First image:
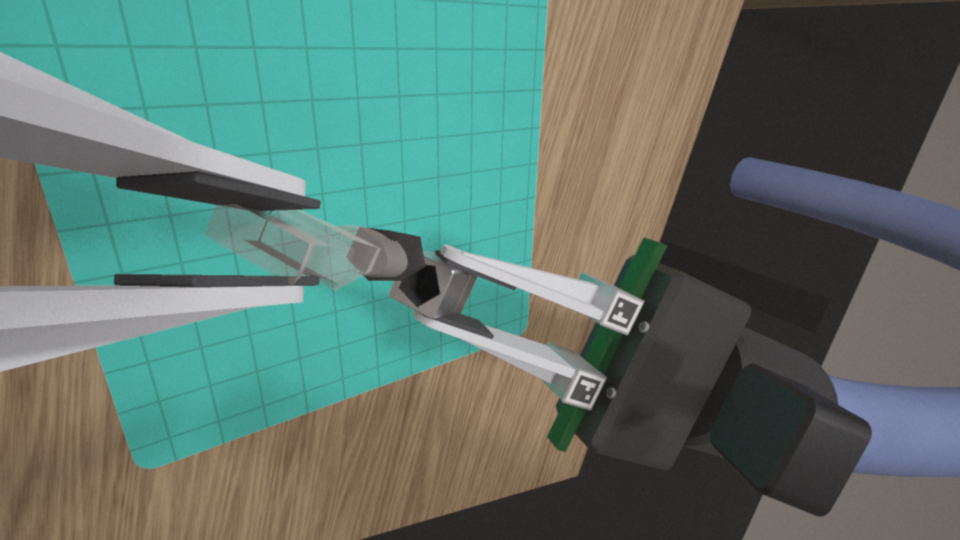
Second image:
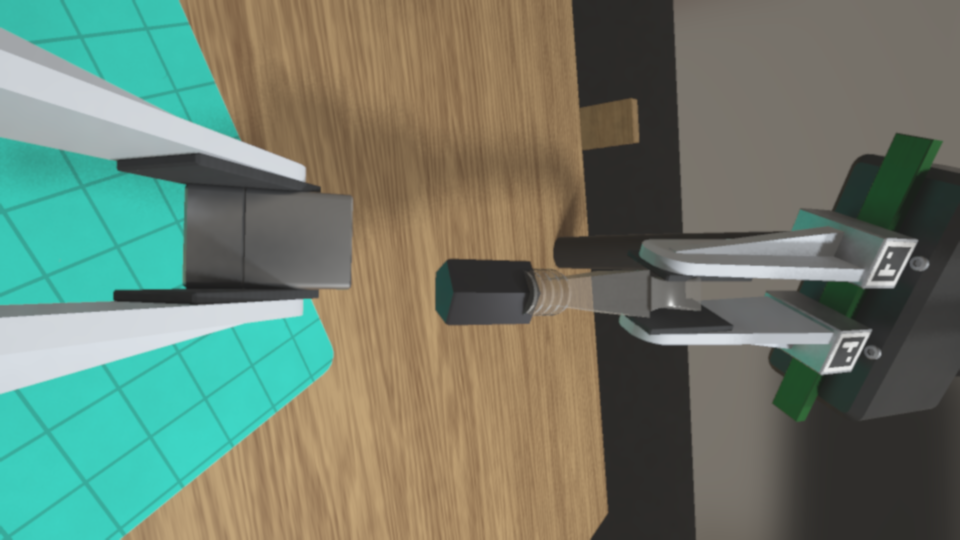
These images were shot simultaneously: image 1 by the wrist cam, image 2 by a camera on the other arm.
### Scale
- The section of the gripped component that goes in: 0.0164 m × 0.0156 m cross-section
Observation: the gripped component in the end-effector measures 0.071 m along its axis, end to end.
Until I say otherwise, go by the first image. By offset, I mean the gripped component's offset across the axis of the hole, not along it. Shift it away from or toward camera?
Away

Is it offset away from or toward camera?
Toward

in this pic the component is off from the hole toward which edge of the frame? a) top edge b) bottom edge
a

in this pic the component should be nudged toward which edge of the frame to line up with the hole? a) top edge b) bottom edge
b
